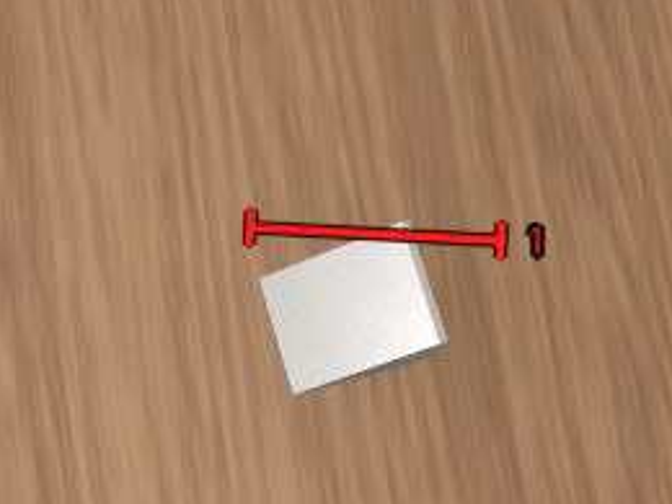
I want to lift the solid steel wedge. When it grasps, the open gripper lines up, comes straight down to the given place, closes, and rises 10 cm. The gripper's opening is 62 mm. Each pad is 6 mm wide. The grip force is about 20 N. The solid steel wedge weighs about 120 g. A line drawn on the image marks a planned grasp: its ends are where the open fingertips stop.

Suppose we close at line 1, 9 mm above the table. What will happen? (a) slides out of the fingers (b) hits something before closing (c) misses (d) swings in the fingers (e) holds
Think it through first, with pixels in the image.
Open fingertips: [250, 227] and [500, 240]
Way in: clear.
The fingers overlap it by 14 mm from their tips.
They meet a corner or a slope.
That's too steep for friction to hold.
Answer: a
